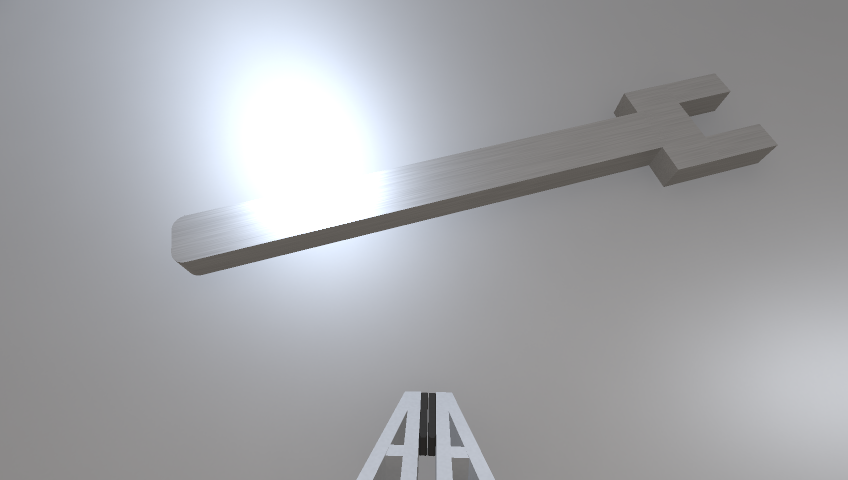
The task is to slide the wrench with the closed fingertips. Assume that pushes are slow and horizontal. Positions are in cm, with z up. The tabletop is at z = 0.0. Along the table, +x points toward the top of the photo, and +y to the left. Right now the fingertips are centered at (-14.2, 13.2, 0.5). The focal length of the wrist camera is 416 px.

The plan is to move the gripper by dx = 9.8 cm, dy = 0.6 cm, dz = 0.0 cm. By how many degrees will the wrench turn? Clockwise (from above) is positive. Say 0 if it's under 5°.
24

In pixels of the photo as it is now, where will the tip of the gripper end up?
(412, 123)

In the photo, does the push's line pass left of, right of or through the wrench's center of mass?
Left of it
